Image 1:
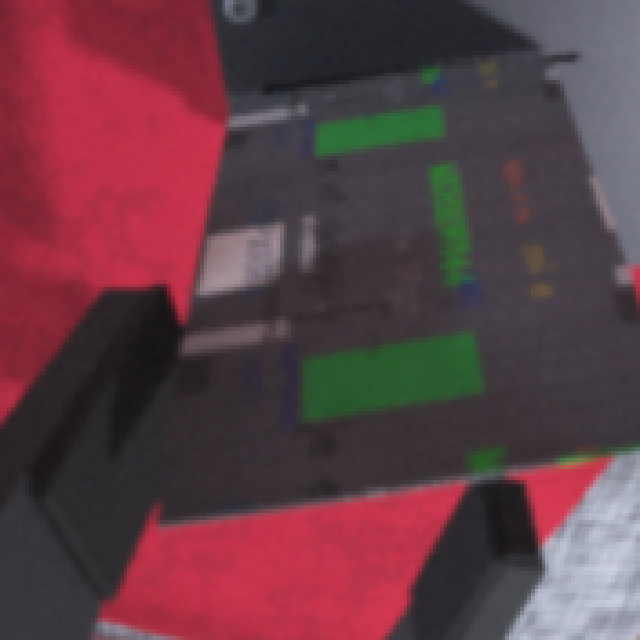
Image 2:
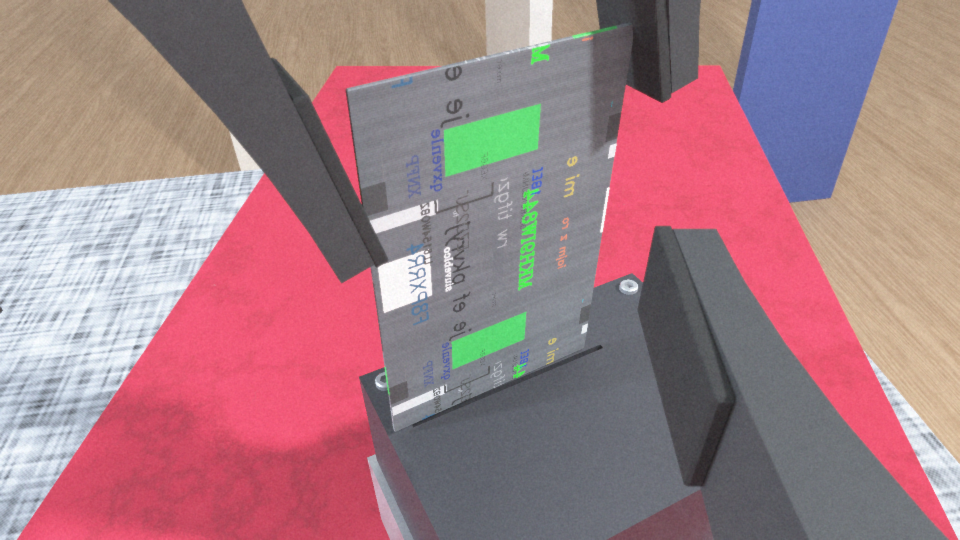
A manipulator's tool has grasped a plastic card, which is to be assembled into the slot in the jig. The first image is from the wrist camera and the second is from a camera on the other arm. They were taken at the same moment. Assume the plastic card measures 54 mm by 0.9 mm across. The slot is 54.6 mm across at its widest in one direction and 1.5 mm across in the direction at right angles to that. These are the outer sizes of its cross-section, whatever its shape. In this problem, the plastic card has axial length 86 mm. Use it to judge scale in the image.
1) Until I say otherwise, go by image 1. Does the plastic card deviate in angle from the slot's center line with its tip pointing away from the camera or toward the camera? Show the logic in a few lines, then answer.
Tip at (390, 76)
50 mm back along its center line: (398, 258)
If it were straight, that would be at (391, 236)
The difference has a component of 22.8 px away from the camera
At about 6.86 px/mm, that's 22.8 / 6.86 = 3.3 mm
Its back end leans asin(3.3 / 50) = 4° that way, so its tip points toward the camera
=> toward
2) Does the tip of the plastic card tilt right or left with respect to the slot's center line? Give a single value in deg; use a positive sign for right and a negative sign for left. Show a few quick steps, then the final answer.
Tip at (390, 76)
50 mm back along its center line: (398, 258)
If it were straight, that would be at (391, 236)
The difference has a component of 5.6 px right
At about 8.1 px/mm, that's 5.6 / 8.1 = 0.7 mm
Its back end leans asin(0.7 / 50) = 1° that way, so its tip points left
=> -1
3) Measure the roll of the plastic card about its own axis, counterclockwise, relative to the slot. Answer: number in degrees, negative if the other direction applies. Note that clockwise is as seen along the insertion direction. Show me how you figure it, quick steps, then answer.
Across its tip, its midline runs from (241, 101) to (541, 56)
Matched to the slot, that would run from (240, 97) to (541, 61)
So it's rolled about 2° counterclockwise
=> 2
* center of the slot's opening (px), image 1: (419, 71)
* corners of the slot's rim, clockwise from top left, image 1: (264, 86), (574, 53), (574, 60), (266, 94)
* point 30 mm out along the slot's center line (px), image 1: (425, 152)
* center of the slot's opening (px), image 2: (512, 383)
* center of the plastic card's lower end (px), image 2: (494, 386)
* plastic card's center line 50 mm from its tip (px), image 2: (498, 227)
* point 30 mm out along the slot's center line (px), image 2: (511, 292)
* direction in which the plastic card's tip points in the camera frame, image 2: [0.00, 0.75, 0.66]
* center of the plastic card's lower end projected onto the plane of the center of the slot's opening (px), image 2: (494, 390)
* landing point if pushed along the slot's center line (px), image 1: (390, 73)
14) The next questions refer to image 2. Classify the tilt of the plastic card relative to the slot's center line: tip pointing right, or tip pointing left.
left
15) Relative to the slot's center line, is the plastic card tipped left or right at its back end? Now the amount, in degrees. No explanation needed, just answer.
right, 2°
